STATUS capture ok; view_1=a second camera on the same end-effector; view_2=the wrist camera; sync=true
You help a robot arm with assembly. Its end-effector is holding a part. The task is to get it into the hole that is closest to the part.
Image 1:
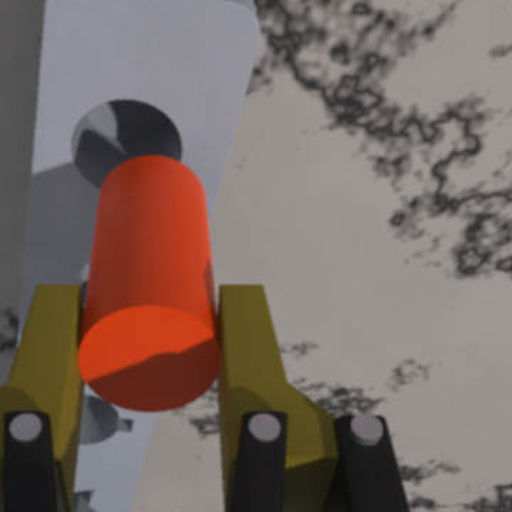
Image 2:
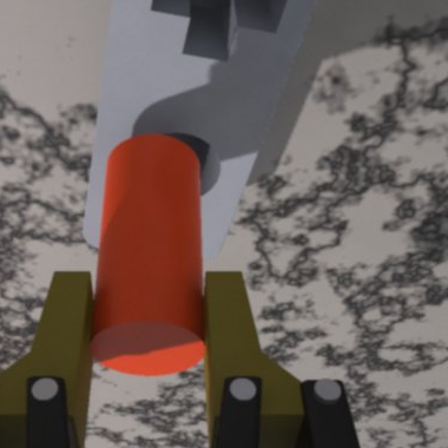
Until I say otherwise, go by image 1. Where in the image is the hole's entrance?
(126, 149)

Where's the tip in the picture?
(152, 203)

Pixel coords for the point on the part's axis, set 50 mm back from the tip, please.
(150, 344)

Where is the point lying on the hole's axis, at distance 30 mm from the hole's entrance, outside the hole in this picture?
(121, 226)

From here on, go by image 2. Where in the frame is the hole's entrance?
(175, 169)

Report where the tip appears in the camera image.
(153, 169)

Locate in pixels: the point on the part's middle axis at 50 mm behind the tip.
(148, 331)

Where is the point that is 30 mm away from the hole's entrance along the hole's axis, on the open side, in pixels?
(175, 245)

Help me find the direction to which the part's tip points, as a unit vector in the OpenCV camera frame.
[0.01, -0.81, 0.59]

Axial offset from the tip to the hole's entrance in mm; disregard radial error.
9.8 mm

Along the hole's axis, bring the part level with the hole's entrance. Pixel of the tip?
(153, 146)

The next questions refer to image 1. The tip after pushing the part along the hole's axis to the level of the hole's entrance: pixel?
(153, 180)

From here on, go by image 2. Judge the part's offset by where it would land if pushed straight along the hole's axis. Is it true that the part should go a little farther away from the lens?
Yes

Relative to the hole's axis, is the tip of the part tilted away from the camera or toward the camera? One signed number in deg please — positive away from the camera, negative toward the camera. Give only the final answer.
-5.1

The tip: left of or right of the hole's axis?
Left

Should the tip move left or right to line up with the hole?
Right

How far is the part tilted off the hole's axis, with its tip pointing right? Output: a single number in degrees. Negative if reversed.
0.3
